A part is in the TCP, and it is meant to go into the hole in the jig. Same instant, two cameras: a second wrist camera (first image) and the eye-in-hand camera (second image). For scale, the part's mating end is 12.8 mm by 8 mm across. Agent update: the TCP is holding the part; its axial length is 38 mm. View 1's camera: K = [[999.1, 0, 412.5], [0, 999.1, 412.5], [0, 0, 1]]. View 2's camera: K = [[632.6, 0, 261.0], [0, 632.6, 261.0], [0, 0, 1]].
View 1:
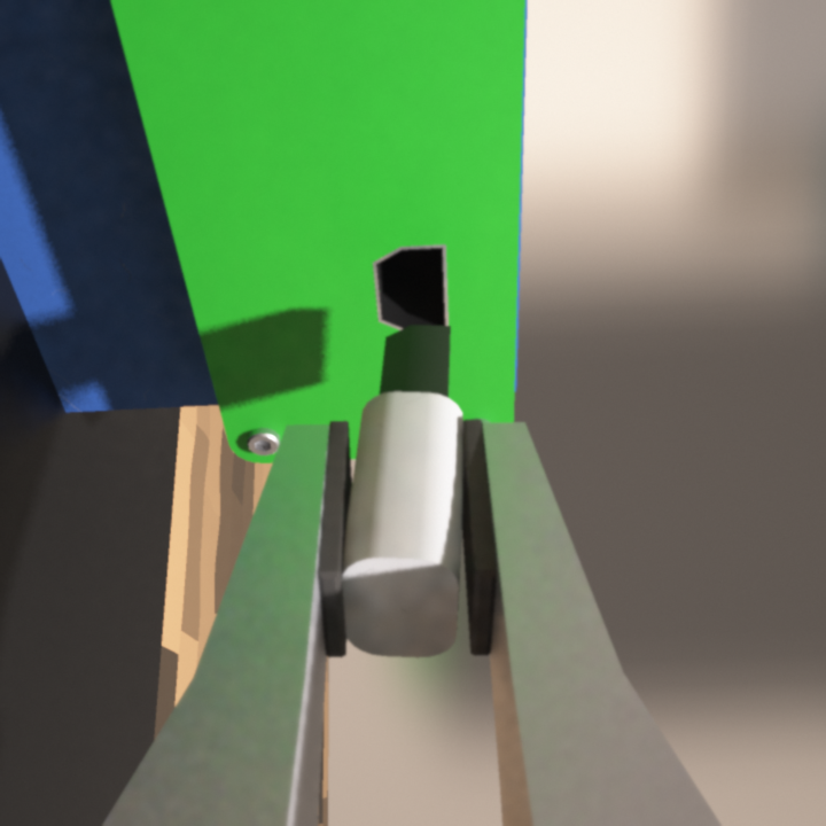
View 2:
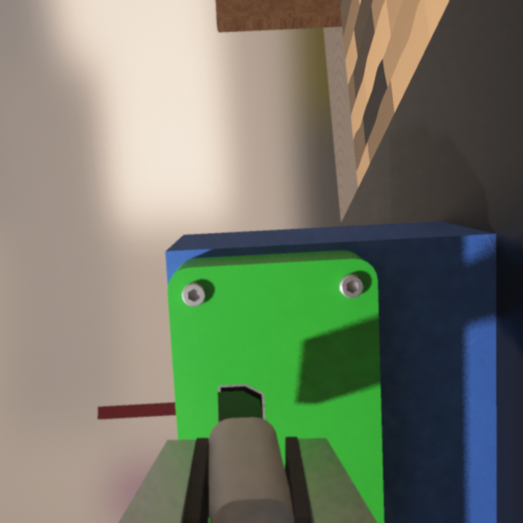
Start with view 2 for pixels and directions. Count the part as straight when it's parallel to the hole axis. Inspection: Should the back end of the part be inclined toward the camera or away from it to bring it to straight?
The back end should be inclined 3.9° toward the camera.
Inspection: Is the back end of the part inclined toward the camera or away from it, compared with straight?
The back end is inclined 3.9° away from the camera.
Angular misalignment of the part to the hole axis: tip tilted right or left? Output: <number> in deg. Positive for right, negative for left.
-3.6
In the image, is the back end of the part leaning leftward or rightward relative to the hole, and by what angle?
Rightward, 3.6°
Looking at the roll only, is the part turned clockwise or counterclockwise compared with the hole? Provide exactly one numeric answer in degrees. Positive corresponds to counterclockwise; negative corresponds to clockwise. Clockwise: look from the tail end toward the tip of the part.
-2.8
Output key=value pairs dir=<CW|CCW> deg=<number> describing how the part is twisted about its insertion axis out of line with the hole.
dir=CW deg=2.8
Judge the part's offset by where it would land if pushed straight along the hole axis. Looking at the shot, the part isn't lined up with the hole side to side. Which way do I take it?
Right
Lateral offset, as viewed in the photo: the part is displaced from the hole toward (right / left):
Left
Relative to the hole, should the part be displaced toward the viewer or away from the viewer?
Away from the viewer
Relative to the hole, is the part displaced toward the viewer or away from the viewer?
Toward the viewer
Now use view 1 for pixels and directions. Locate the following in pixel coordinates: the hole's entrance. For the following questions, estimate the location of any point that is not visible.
(411, 290)
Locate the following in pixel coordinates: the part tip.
(418, 365)
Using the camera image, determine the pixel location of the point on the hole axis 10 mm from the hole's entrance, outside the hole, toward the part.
(412, 340)
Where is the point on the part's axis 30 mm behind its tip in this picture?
(405, 544)
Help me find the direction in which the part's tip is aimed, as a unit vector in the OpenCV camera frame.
[0.05, -0.65, 0.75]
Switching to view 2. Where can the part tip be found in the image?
(238, 421)
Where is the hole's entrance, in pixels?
(242, 416)
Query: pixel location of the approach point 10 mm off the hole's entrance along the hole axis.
(242, 436)
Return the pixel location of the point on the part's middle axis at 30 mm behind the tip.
(248, 513)
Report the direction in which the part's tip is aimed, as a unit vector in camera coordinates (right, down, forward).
[-0.08, -0.20, 0.98]
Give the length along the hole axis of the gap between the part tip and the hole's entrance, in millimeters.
10.9 mm
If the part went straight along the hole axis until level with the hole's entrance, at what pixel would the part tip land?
(239, 402)
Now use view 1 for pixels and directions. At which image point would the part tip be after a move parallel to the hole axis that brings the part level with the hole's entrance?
(416, 310)
